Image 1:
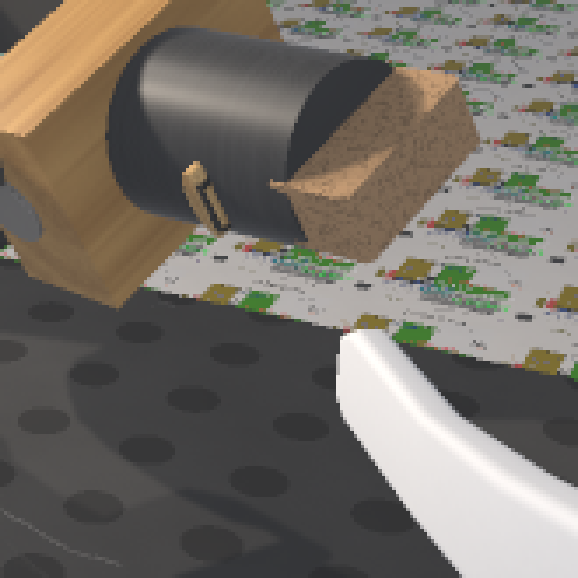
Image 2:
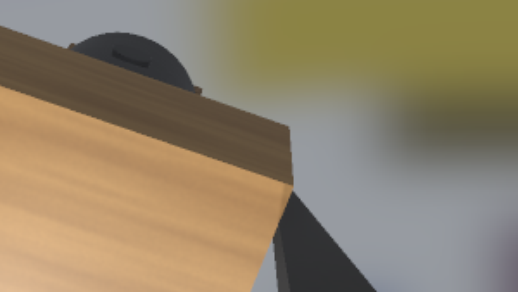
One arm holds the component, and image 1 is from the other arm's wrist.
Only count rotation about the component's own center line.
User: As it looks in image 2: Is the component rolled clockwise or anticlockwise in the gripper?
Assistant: clockwise

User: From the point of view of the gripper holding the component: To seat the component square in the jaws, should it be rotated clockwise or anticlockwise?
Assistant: anticlockwise
